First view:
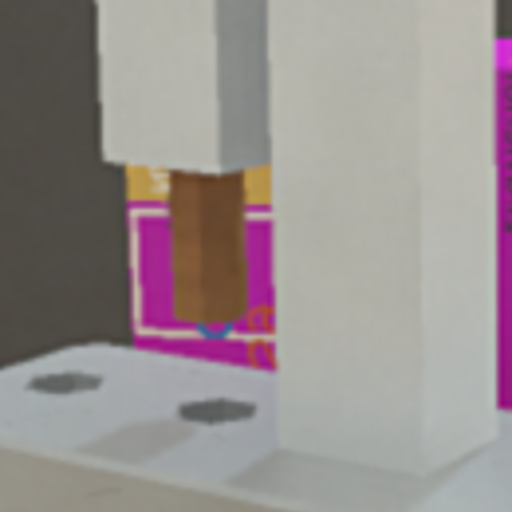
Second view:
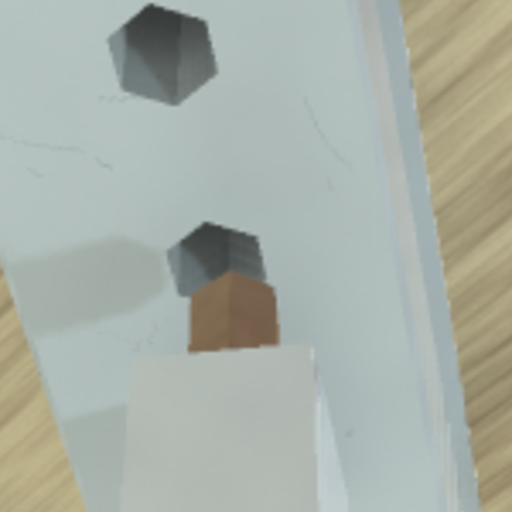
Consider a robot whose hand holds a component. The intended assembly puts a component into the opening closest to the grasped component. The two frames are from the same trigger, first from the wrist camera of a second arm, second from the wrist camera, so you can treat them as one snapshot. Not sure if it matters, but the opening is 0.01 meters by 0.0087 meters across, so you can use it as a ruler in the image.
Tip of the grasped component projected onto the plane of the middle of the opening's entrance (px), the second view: [236, 245]
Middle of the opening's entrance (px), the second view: [216, 266]

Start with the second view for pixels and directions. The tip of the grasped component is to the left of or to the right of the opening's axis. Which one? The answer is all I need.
Right
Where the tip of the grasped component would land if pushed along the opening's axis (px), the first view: [214, 403]
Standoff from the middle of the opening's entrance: 9.9 mm
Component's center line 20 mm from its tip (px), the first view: [205, 135]

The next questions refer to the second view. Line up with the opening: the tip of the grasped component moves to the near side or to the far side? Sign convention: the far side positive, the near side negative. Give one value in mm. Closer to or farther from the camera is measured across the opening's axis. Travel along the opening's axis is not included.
2.3

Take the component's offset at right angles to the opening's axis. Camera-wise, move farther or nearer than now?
Farther
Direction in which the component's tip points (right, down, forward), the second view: [-0.01, -0.69, 0.72]
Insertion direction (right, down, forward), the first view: [0.03, 0.99, 0.15]
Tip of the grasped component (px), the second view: [235, 308]
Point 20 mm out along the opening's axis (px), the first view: [210, 230]
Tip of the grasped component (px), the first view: [211, 316]
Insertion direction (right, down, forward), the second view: [-0.01, -0.69, 0.72]

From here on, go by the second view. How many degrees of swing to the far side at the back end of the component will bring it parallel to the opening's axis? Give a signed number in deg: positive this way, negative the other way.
0

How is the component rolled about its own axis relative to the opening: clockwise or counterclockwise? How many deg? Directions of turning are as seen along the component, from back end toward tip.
5° clockwise
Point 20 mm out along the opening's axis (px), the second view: [213, 399]
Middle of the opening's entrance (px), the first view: [215, 411]
